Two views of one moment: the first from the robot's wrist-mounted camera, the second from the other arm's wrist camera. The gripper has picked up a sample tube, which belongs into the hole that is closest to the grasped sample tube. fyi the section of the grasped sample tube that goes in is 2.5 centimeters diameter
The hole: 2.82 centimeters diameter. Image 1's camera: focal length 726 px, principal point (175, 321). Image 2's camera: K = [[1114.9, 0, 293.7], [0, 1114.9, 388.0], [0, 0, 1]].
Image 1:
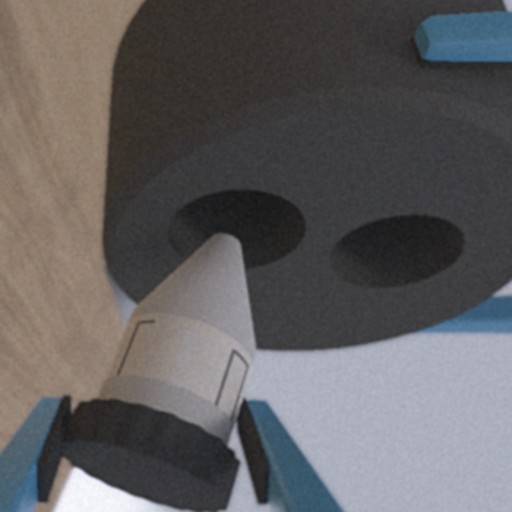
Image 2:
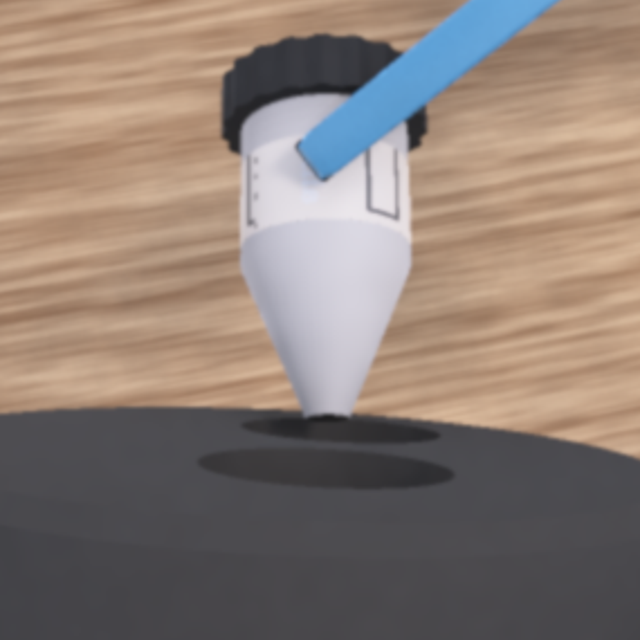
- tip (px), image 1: (225, 243)
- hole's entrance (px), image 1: (236, 233)
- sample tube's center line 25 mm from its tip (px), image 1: (188, 347)
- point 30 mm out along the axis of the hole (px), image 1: (242, 367)
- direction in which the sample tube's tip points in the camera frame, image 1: [0.31, -0.84, 0.44]
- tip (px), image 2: (327, 418)
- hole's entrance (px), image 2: (340, 429)
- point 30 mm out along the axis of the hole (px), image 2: (351, 215)
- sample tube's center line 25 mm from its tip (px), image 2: (325, 252)
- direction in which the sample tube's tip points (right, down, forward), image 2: [0.01, 0.97, -0.23]
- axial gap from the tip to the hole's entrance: 1.4 mm
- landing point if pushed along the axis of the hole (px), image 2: (327, 427)
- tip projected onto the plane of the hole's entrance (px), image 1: (225, 237)
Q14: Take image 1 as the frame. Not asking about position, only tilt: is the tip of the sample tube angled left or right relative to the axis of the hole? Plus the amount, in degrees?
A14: 18° right
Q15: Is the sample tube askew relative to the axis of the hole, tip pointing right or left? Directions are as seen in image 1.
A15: right
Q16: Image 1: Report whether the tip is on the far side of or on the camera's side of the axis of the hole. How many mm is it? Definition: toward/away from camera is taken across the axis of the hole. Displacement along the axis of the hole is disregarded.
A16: 1.4 mm to the far side
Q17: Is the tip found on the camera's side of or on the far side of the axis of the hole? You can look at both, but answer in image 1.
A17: far side
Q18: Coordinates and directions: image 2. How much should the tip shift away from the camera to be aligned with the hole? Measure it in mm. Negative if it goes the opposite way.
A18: -1.8
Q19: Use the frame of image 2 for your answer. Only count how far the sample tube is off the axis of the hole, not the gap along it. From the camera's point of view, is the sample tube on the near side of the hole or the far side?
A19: The far side.
